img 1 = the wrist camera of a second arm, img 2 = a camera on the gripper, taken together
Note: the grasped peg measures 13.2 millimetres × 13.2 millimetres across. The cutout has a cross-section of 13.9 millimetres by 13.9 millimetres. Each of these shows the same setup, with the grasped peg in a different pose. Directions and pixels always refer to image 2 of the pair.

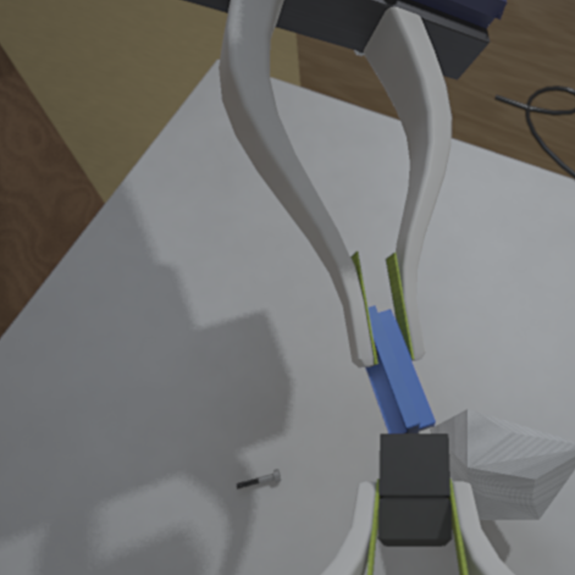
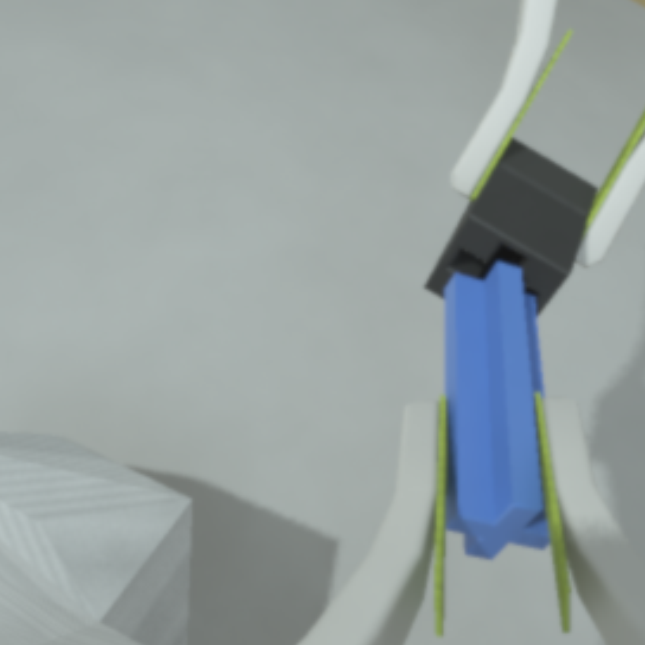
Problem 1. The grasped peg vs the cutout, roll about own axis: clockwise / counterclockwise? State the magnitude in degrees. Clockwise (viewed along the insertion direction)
0°
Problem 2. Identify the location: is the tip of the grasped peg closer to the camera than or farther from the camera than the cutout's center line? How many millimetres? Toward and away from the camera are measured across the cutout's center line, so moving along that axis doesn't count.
0 mm
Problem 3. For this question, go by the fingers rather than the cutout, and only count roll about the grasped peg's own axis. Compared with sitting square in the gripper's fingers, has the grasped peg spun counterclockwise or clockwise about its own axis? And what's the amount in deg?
26° clockwise
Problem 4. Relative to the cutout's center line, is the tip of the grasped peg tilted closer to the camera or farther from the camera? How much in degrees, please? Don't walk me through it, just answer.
4° closer
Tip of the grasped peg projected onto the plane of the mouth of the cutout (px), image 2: [493, 282]

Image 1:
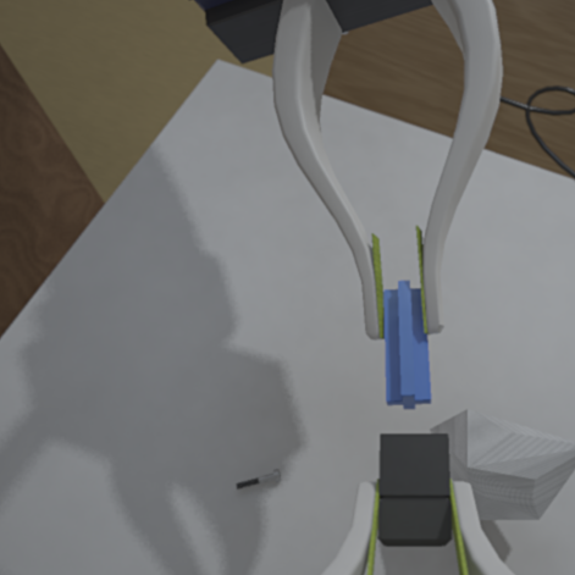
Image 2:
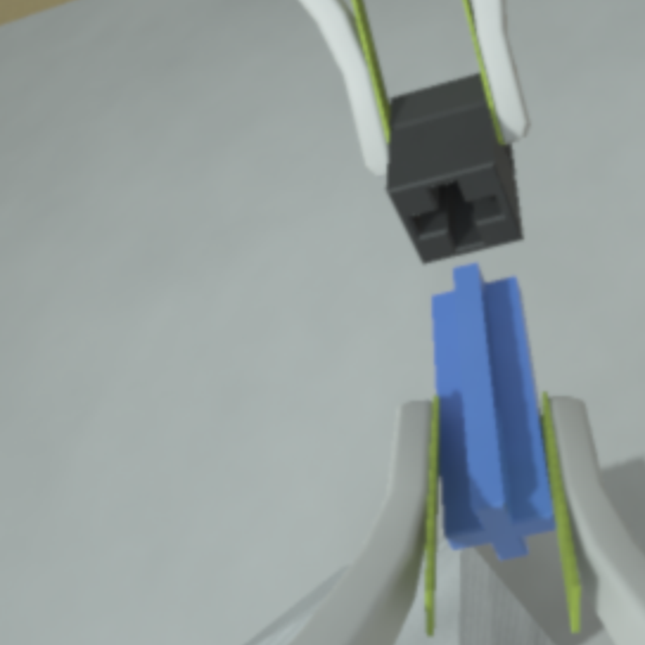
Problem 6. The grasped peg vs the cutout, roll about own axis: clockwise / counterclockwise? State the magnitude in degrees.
2° clockwise
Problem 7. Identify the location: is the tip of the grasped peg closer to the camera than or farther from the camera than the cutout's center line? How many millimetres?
4 mm farther
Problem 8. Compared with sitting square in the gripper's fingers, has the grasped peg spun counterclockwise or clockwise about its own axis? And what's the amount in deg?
14° counterclockwise
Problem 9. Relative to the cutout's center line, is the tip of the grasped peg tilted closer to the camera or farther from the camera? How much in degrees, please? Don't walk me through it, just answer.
0°
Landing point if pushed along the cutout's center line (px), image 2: [472, 235]

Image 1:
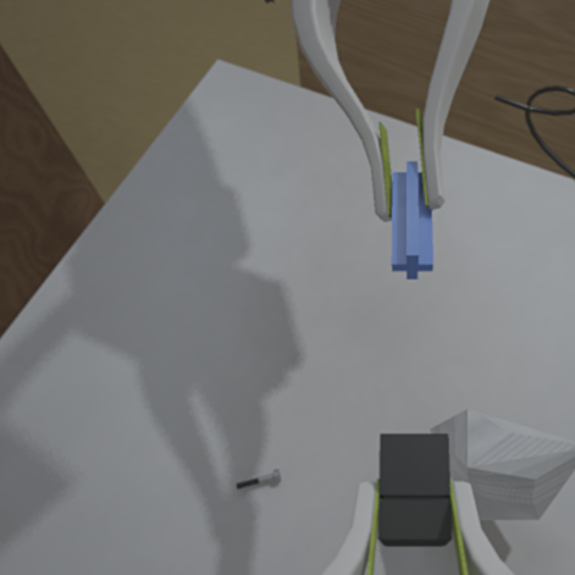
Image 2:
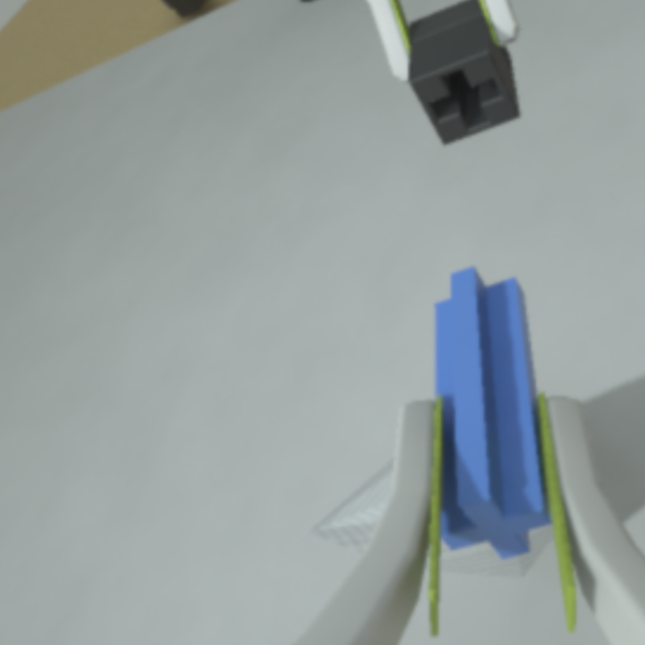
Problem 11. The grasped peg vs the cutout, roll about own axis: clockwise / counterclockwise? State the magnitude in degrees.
0°
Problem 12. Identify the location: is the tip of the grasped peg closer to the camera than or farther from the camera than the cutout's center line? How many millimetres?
0 mm
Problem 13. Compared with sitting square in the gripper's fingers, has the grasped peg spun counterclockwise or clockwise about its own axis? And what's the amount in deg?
22° counterclockwise
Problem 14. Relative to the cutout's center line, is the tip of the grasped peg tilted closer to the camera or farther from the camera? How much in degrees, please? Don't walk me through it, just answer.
0°
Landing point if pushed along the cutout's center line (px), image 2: [465, 99]

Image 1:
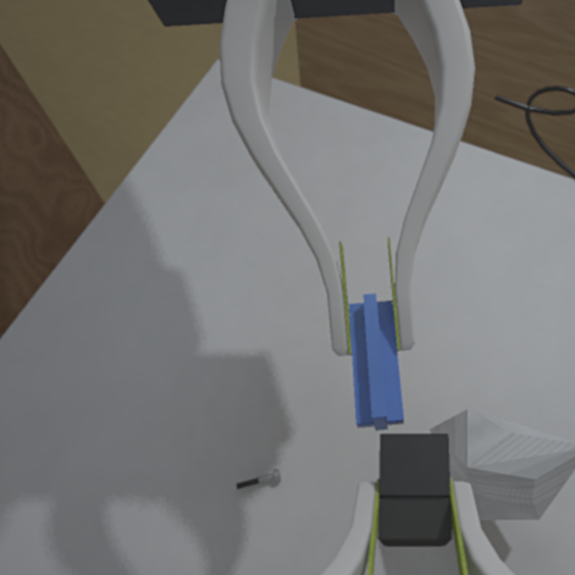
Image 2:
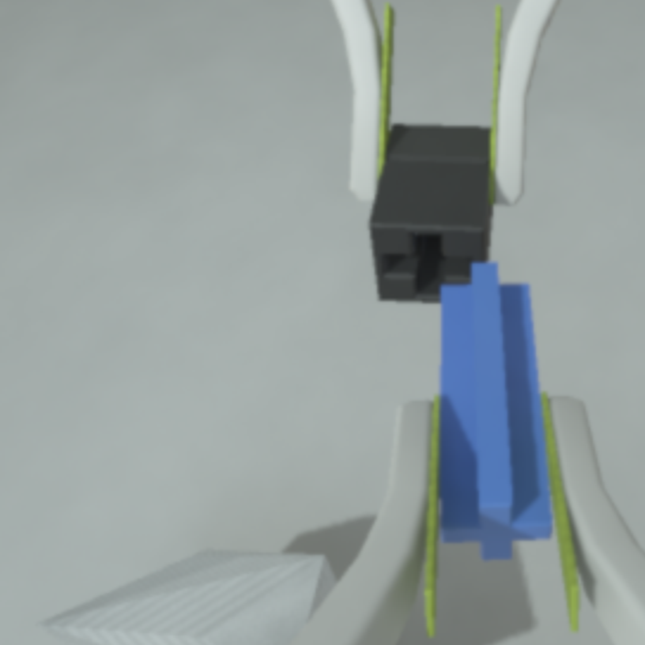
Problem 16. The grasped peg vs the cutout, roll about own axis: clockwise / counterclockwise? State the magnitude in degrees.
0°
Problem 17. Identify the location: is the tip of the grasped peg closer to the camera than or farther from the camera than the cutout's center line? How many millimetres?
1 mm closer
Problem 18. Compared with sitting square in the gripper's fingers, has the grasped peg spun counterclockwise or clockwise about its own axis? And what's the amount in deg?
0°
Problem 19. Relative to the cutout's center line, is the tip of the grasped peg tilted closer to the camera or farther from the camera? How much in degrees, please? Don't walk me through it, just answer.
1° farther
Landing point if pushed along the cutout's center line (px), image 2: [487, 269]

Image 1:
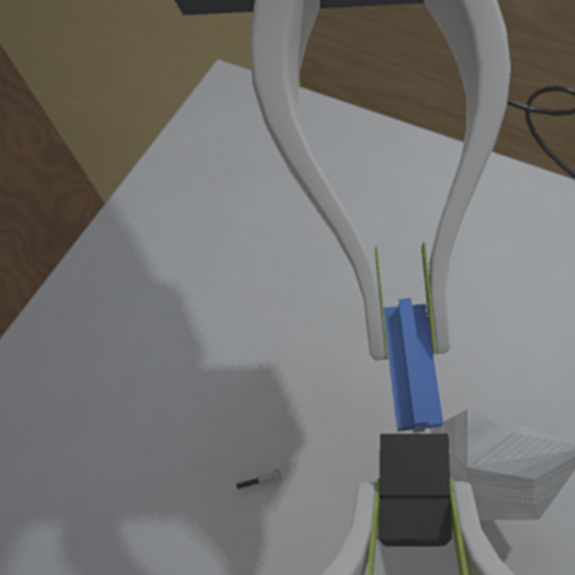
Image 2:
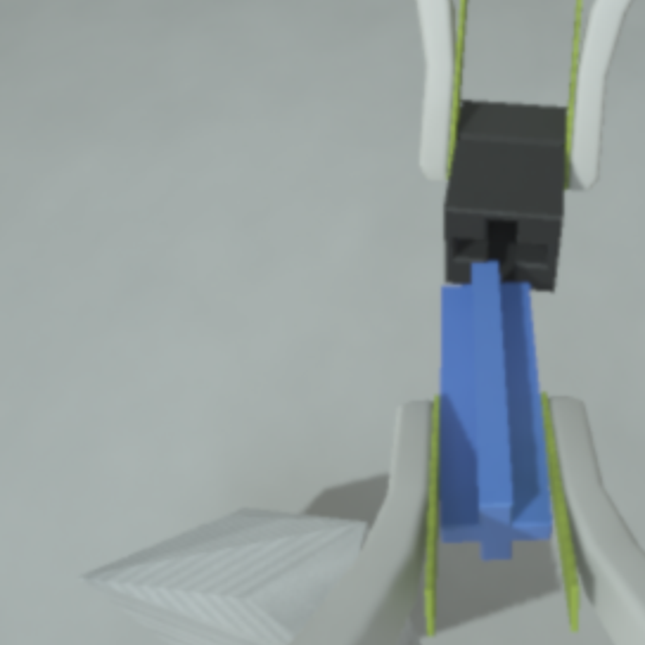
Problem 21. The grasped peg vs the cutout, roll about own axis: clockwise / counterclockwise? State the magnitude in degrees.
2° counterclockwise
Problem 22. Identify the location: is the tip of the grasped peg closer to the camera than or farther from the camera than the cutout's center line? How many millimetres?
4 mm farther
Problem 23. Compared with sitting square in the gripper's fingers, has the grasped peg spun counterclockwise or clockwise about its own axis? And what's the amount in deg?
0°
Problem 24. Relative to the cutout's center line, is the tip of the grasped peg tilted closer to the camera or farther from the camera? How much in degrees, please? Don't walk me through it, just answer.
4° farther
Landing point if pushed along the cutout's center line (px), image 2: [487, 268]
